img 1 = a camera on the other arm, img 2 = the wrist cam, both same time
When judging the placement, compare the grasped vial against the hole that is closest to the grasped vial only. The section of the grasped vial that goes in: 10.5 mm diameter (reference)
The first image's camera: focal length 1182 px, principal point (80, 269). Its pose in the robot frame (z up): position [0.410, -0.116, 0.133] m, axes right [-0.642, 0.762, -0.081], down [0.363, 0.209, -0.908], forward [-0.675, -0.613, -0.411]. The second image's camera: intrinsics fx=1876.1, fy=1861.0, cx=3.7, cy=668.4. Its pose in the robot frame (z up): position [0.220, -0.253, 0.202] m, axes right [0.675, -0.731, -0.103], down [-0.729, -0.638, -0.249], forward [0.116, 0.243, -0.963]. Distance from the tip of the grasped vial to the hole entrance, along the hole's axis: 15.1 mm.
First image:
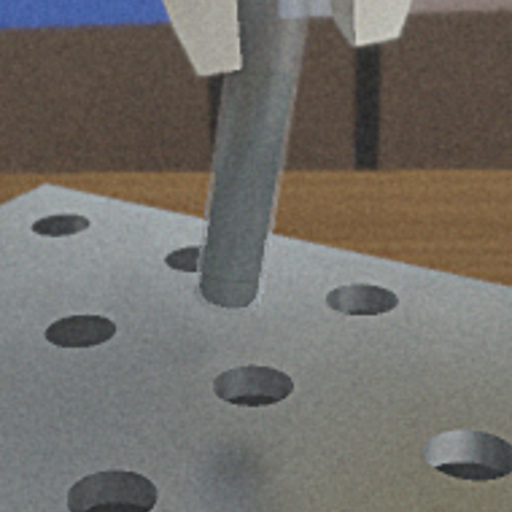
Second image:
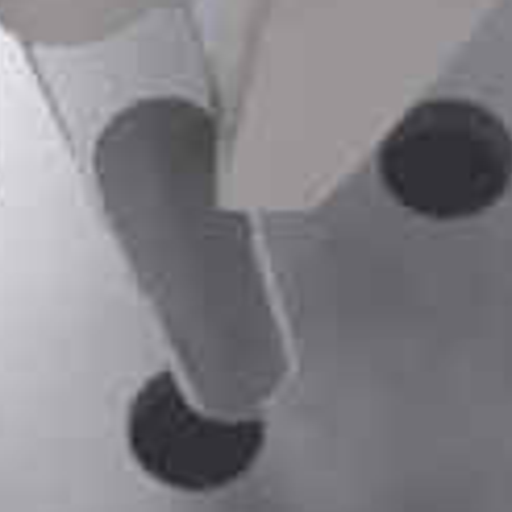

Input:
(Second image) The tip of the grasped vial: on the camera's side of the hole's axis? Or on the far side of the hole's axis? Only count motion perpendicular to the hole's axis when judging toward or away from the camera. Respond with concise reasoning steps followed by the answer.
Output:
The second image: tip at (238, 370), hole at (195, 425)
The first image: tip at (226, 301), hole at (252, 385)
Let g be the gap along the axis, d the offset away from the second image's camera, and s the offset to the right in the second image
s ≈ 3.7 mm
In the second image it looks 4.7 mm out along the axis: 0.37 g + 0.93 d - 0.03 s = 4.7
In the first image it looks 13.2 mm out along the axis: 0.86 g - 0.5 d - 0.06 s = 13.2
Solving: g = 15.1 mm, d = -0.8 mm
Final answer: Camera's side
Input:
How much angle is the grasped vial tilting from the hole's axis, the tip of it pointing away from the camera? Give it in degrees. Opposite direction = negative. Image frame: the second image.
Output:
0
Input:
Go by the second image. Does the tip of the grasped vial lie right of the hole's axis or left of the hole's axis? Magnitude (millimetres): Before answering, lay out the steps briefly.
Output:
Tip at (238, 370), hole at (195, 425)
Gap along the axis ≈ 15.1 mm
Pushed straight in, it lands at (235, 434)
Its miss has a component of 39.8 px right
Scale that way ≈ 10.67 px/mm
Offset = 39.8 / 10.67 = 3.7 mm
Final answer: 3.7 mm right
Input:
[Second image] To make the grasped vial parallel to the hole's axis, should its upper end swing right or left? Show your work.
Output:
Tip at (238, 370)
50 mm back along its center line: (114, 46)
If it were straight, that would be at (252, 40)
The difference has a component of 137.9 px left
At about 16.41 px/mm, that's 137.9 / 16.41 = 8.4 mm
Its upper end leans asin(8.4 / 50) = 10° that way, so its tip points right
Final answer: Right
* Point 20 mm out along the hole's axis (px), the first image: (250, 273)
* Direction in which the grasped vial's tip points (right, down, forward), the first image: [-0.09, 0.91, 0.42]
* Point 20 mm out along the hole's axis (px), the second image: (194, 337)
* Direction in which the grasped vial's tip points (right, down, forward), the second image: [0.27, 0.25, 0.93]
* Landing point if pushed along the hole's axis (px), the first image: (229, 384)
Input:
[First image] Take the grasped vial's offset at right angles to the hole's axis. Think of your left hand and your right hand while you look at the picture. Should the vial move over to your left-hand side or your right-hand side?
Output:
It should move over to the right-hand side.
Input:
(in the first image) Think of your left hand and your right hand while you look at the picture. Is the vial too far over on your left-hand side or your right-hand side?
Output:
It's too far over on the left-hand side.
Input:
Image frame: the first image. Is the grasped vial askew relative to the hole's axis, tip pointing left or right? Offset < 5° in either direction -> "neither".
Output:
Left
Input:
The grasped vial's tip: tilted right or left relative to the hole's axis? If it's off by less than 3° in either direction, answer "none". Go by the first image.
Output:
Left
